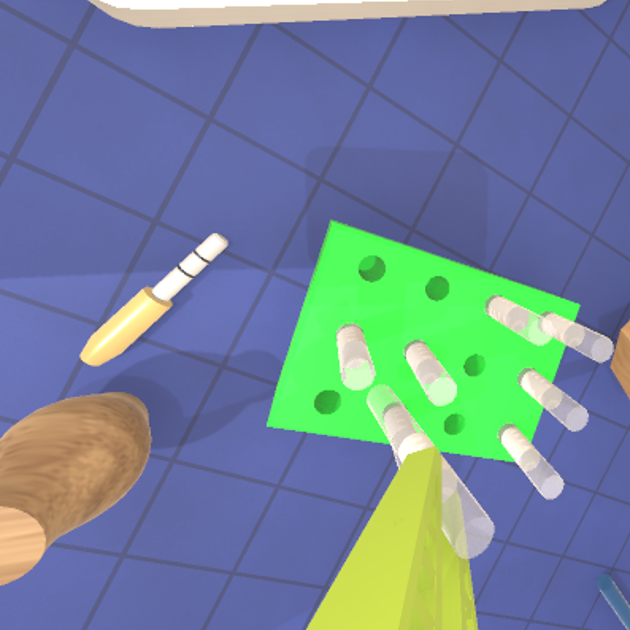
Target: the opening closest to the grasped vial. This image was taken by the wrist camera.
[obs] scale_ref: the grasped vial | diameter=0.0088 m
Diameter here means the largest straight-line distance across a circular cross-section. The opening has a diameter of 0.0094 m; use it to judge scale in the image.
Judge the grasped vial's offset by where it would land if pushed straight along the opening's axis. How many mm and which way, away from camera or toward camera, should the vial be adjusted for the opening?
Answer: 4 mm away from the camera.
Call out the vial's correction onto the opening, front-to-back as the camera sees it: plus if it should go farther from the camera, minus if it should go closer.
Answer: +4 mm
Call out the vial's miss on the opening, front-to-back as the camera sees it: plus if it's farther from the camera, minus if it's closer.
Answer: -4 mm
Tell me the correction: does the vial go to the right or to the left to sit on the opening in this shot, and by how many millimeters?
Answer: To the left, 17 millimeters
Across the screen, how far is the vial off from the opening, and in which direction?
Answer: 17 mm to the right
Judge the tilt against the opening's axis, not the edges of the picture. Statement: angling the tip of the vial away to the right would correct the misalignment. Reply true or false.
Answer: true
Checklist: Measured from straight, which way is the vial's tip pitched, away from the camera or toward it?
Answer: The tip is pitched 3° toward the camera.
